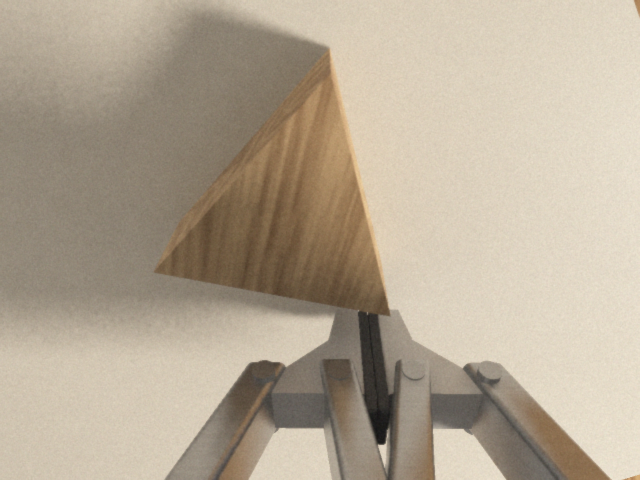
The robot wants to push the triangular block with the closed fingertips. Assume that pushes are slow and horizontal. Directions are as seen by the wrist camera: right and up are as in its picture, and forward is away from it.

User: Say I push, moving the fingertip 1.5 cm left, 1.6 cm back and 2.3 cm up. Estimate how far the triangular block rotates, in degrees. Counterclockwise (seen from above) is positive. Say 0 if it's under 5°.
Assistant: 14
